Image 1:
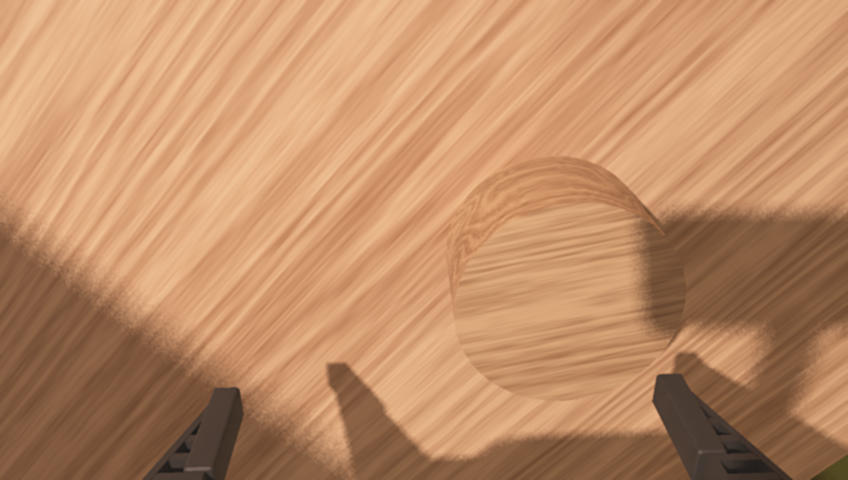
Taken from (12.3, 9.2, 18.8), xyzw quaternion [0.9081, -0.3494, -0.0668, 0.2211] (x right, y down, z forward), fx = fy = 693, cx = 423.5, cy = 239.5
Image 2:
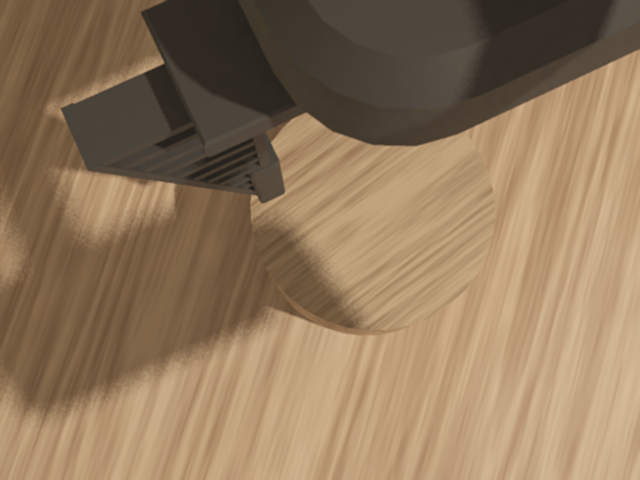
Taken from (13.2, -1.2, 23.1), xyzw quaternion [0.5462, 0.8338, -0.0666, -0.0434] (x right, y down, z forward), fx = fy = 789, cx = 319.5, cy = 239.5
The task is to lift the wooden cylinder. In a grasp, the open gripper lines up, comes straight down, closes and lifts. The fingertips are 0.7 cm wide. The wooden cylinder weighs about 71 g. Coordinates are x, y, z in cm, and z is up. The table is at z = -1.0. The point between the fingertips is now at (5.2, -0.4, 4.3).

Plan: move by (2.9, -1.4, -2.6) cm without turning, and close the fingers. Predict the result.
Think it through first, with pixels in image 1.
Open fingertips: (364, 316) and (732, 305)
Their height above the table: 2.7 cm
Way in: clear.
The fingers overlap it by 0.9 cm from their tips.
Width at the pads: 6.3 cm
Once gripped, the pads press on it about 5° from head-on.
Weight: about 71 g
Center of mass: (556, 277), 0.7 cm horizontally from the middle of where it's gripped
The pads can hold that.
Answer: It's held firmly, and lifts cleanly.

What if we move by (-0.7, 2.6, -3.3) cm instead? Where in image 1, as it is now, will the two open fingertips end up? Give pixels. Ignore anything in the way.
(181, 289) and (550, 279)

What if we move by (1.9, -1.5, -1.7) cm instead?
(340, 356) and (719, 345)

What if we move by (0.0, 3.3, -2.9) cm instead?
(174, 267) and (557, 256)

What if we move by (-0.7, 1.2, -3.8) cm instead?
(221, 309) and (572, 299)

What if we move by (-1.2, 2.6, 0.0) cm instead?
(135, 368) and (561, 355)

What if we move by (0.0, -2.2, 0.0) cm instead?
(302, 446) and (696, 433)
